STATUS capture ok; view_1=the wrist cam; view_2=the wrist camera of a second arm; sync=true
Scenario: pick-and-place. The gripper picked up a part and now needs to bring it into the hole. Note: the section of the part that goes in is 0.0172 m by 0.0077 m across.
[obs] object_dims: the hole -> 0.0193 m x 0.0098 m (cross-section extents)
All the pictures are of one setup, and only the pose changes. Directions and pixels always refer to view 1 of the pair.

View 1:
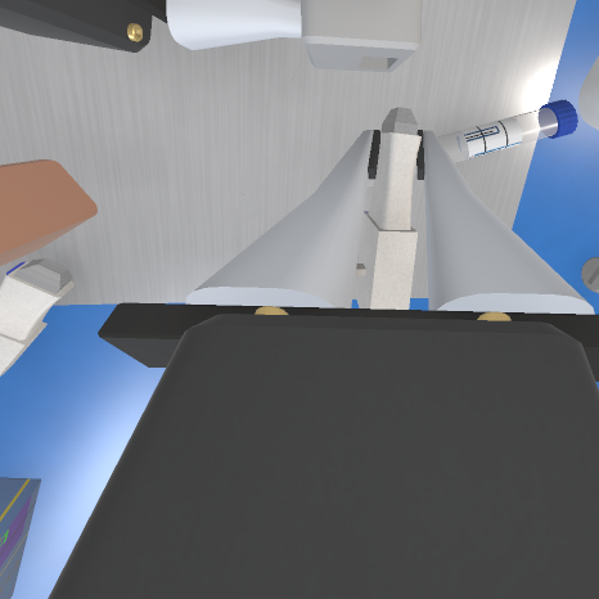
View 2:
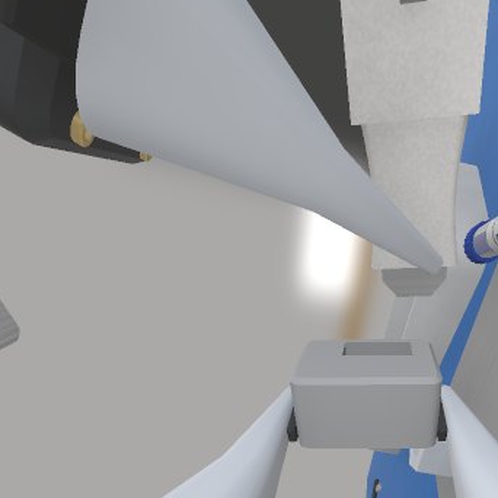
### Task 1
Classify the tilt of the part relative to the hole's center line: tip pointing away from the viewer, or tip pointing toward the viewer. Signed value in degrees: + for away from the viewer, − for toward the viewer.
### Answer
4
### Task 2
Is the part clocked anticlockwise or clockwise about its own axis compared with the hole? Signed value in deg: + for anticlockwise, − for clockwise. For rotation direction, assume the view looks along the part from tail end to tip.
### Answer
-5
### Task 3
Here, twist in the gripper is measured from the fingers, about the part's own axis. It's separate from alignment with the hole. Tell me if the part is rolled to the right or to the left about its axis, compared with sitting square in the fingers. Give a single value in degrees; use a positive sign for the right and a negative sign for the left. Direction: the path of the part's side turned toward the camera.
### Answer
19
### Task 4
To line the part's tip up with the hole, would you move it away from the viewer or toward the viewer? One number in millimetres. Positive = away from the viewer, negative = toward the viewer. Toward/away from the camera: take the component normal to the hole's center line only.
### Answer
-12.1

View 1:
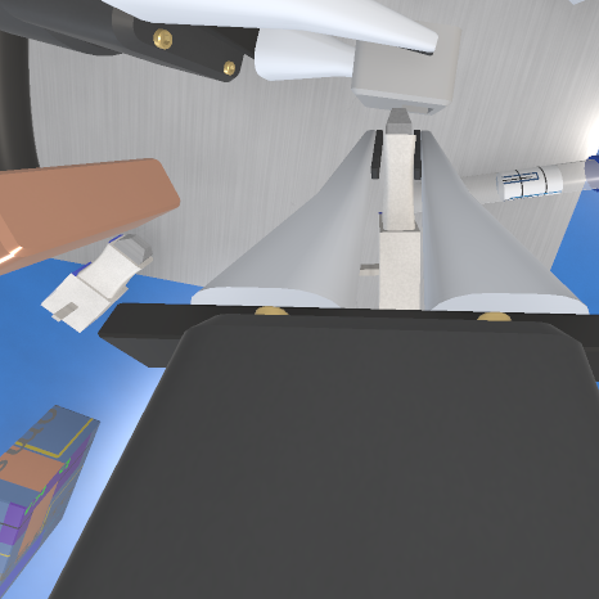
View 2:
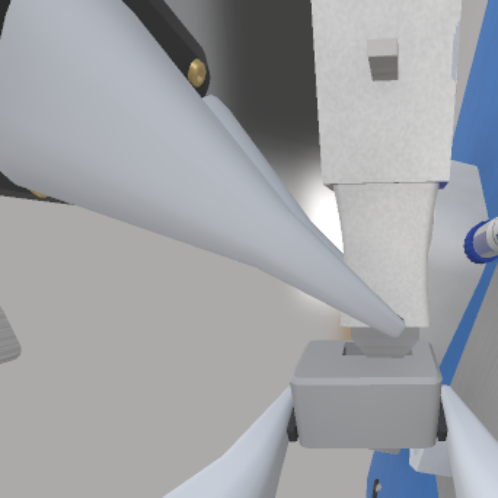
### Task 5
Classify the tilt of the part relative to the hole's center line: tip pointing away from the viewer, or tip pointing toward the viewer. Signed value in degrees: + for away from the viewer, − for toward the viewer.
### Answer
0
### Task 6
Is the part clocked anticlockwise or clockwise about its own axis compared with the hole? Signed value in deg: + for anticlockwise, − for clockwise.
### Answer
-3
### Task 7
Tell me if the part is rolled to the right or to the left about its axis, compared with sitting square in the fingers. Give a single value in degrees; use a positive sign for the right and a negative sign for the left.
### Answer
6
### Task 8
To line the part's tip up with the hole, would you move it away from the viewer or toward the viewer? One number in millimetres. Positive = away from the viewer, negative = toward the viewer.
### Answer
-2.0

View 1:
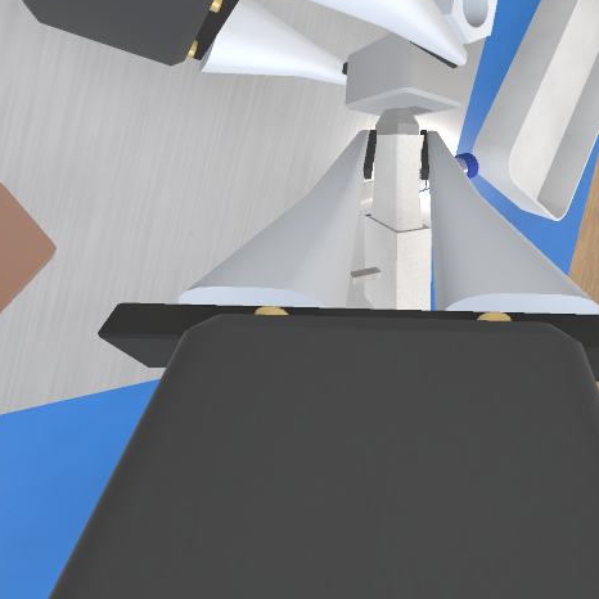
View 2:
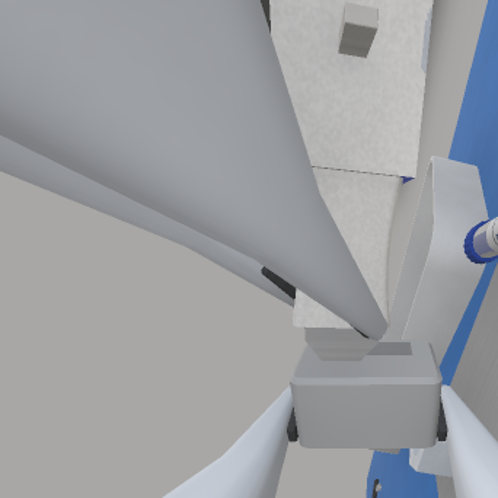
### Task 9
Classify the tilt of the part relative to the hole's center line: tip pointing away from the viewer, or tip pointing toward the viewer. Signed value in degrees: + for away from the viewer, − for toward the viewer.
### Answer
-8
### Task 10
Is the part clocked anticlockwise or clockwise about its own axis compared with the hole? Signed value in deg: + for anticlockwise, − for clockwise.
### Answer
12
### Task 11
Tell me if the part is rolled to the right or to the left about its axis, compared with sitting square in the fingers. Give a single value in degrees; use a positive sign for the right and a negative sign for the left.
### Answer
30
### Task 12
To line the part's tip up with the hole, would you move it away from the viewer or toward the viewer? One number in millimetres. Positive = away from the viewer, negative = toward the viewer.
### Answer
15.5

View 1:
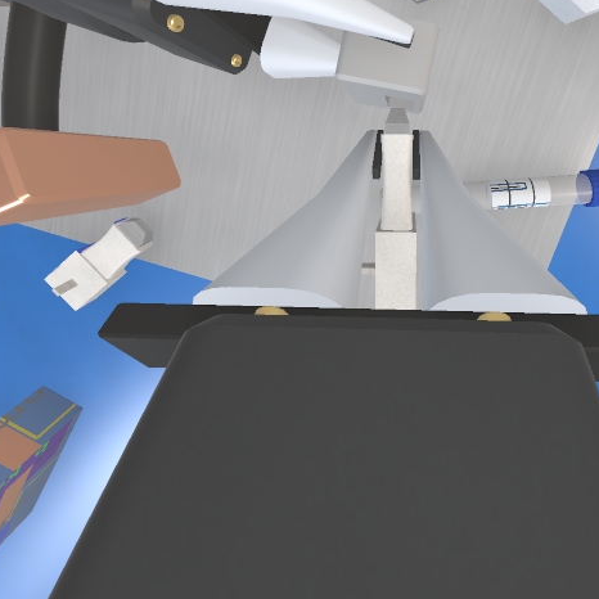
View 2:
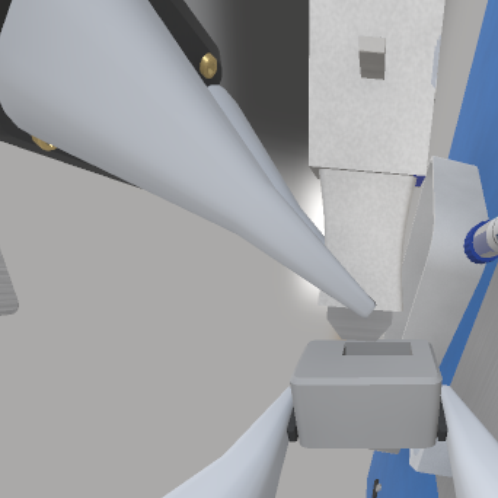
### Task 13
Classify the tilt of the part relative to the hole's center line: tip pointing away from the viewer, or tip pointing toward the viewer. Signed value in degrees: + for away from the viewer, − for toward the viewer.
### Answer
-4
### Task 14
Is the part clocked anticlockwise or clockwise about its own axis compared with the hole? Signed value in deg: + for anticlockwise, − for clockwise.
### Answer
0
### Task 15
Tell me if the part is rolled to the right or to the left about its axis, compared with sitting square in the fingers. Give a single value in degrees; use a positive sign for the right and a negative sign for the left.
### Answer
0
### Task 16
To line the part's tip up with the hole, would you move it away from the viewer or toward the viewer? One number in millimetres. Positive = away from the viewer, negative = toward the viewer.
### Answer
5.2

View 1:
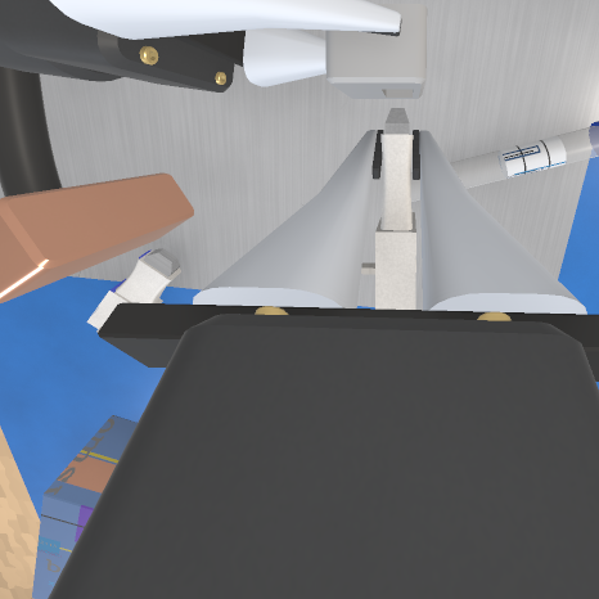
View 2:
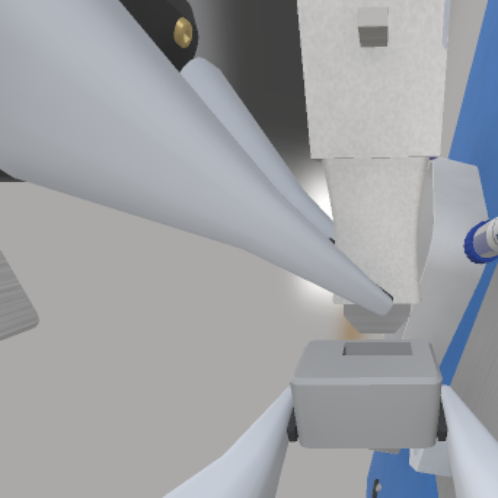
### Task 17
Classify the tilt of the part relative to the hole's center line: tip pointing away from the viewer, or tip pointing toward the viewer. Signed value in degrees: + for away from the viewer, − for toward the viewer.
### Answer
0
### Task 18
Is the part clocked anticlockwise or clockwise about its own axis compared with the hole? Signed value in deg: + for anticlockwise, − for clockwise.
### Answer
0
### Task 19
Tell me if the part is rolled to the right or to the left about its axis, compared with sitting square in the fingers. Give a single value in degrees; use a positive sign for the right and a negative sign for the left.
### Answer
0
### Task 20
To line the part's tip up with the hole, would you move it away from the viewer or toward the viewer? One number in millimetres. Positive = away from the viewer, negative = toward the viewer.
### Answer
0.0

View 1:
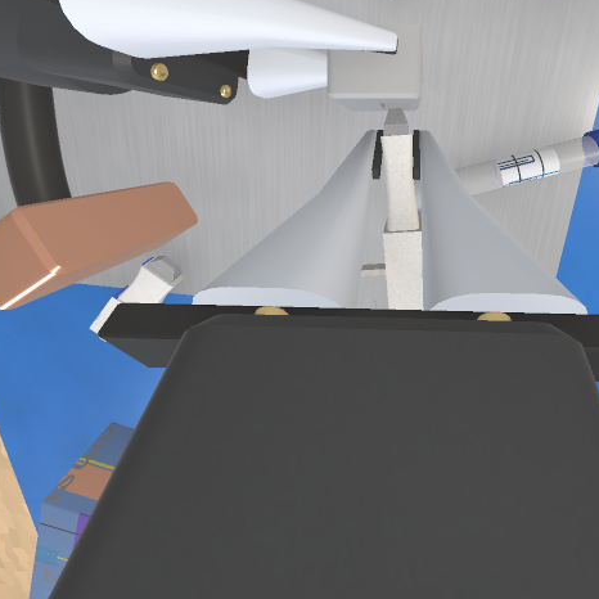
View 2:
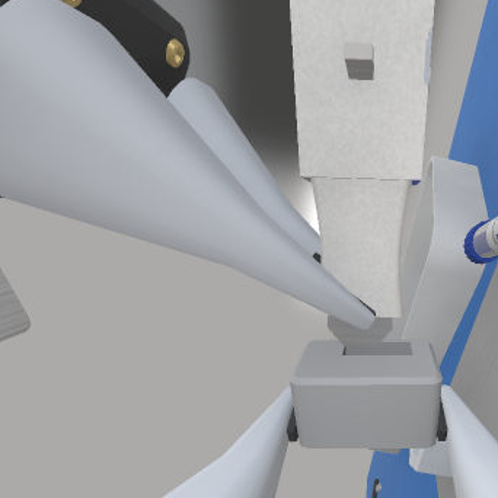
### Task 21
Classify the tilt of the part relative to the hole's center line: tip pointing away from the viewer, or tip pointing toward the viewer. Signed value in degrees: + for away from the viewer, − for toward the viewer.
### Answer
-2
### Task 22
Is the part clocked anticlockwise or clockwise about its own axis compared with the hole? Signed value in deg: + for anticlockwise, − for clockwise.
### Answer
0
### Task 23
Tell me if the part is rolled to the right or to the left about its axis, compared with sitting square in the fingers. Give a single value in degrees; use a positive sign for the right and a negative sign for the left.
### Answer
0
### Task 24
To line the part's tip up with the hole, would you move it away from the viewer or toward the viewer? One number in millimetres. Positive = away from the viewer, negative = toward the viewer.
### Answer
4.8
